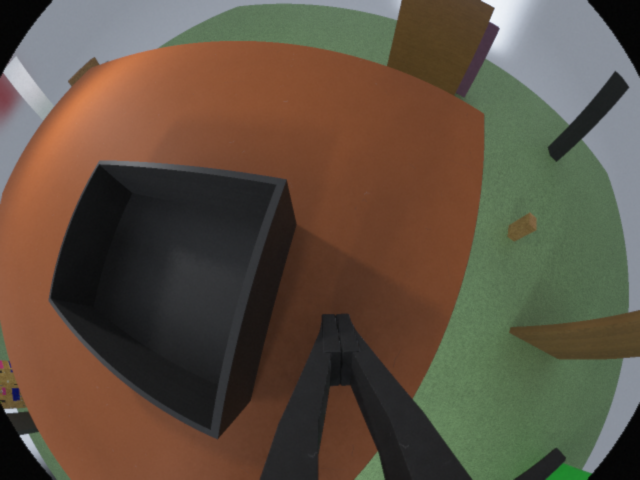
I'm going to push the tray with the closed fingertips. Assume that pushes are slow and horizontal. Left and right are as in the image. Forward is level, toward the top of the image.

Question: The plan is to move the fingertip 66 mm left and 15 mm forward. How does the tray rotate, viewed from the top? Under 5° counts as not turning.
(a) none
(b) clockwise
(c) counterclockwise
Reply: a

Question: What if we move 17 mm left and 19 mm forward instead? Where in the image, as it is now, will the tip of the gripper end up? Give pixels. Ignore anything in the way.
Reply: (306, 298)

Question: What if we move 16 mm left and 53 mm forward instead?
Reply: (309, 244)

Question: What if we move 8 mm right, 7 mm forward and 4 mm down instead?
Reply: (346, 317)
